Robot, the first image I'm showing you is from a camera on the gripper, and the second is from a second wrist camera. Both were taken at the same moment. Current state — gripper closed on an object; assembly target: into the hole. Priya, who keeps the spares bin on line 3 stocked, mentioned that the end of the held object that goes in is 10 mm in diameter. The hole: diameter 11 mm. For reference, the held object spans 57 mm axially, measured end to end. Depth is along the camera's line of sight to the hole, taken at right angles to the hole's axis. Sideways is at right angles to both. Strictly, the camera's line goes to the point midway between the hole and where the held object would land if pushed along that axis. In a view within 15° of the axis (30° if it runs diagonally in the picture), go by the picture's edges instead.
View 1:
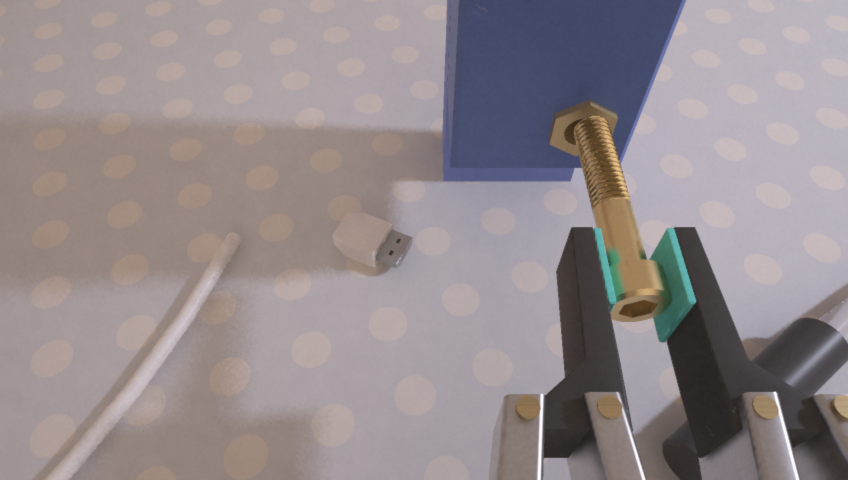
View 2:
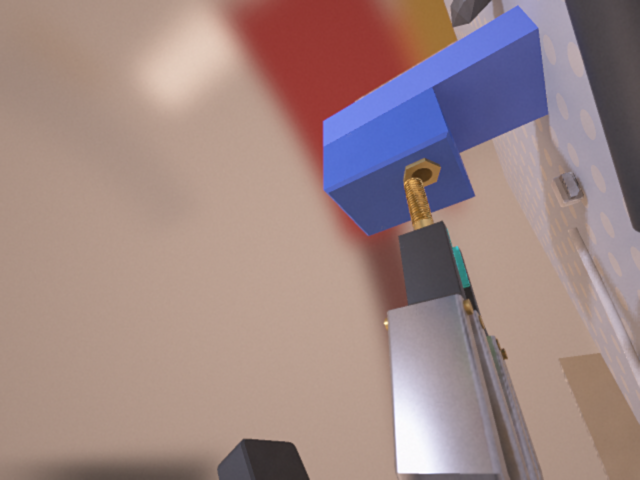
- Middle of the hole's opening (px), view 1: (582, 132)
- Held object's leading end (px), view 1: (591, 127)
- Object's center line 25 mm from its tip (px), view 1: (609, 197)
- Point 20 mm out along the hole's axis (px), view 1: (594, 184)
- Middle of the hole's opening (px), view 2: (421, 175)
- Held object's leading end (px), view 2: (412, 184)
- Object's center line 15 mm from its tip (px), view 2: (418, 204)
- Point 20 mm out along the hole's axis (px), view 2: (429, 203)
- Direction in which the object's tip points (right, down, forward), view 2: [0.00, -0.79, 0.61]
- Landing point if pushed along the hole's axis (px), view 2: (411, 179)
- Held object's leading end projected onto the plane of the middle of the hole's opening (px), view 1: (589, 118)
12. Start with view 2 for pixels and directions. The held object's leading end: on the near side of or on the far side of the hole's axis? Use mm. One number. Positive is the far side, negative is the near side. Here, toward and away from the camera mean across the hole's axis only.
1
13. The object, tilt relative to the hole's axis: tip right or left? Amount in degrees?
1° left
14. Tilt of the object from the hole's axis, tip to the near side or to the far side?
Far side
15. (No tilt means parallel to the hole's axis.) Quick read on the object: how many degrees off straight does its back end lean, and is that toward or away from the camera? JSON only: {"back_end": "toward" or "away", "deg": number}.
{"back_end": "toward", "deg": 2}
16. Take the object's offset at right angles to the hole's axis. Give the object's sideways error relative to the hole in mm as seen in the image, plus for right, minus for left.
-5 mm
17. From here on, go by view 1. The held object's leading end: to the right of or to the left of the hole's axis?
Right
